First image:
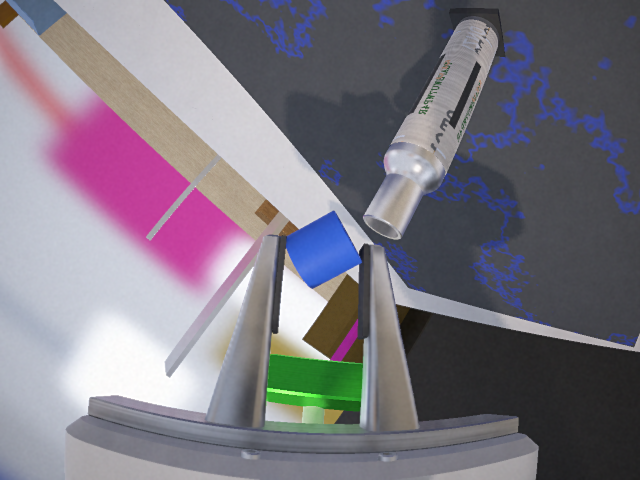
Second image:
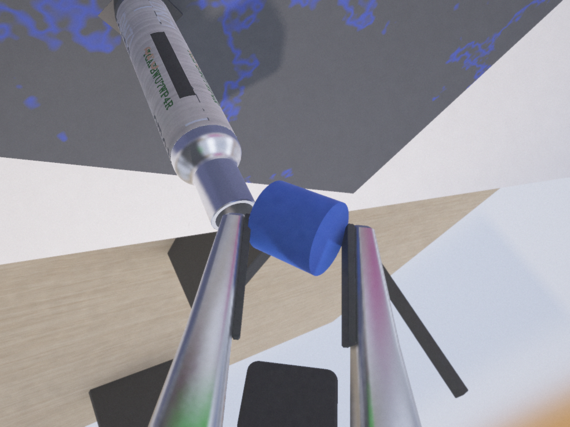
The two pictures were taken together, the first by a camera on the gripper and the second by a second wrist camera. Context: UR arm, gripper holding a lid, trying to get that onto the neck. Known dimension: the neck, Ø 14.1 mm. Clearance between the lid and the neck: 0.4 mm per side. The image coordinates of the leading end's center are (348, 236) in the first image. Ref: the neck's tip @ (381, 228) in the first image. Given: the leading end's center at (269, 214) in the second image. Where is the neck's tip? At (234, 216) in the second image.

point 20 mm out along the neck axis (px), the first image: (351, 282)
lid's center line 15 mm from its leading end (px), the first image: (309, 257)
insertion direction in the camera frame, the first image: [0.51, -0.84, 0.20]
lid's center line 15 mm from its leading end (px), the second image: (317, 234)
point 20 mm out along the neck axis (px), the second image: (261, 274)
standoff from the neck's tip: 7 mm
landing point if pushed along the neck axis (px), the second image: (260, 197)
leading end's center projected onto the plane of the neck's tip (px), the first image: (358, 219)
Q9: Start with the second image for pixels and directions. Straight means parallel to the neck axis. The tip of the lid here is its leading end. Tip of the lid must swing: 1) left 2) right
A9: 2
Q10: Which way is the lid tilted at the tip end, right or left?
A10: Left
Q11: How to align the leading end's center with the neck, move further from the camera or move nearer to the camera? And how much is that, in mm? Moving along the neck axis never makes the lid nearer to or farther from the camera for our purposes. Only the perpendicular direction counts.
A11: further, 3 mm
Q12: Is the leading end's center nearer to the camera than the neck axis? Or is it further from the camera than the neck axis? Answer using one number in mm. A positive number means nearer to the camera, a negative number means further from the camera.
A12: +3
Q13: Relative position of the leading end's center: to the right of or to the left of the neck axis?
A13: right
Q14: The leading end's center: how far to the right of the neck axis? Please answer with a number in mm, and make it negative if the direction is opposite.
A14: +9
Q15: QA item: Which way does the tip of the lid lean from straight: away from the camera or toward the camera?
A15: The tip leans 7° away from the camera.
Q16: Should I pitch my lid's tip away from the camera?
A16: No.
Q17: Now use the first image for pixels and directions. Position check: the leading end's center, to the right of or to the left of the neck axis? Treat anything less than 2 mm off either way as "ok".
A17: left
